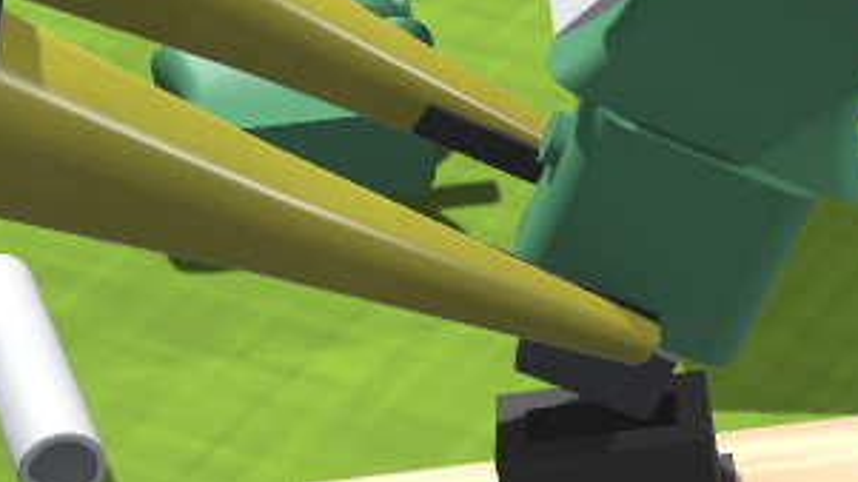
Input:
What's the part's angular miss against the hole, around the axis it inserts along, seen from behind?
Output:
6 degrees clockwise
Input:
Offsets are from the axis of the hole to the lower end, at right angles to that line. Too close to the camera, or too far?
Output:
Too far.
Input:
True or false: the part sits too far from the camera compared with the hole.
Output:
True
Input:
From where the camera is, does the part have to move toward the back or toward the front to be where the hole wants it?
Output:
front
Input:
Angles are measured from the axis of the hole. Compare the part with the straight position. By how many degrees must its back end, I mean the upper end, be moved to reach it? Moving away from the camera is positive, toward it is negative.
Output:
-2°
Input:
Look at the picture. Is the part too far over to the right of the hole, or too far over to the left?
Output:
left
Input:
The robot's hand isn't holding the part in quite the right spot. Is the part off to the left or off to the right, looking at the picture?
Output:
It's off to the left.
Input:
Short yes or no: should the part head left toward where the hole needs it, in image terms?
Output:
No
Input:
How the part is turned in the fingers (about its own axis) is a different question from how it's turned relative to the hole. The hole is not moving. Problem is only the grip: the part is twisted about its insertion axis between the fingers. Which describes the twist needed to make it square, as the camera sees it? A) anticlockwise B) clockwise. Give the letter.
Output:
A
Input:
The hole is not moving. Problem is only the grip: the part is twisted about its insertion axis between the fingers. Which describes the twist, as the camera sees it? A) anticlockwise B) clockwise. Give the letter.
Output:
B
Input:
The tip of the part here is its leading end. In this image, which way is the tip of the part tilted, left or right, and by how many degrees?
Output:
Left, 31 degrees
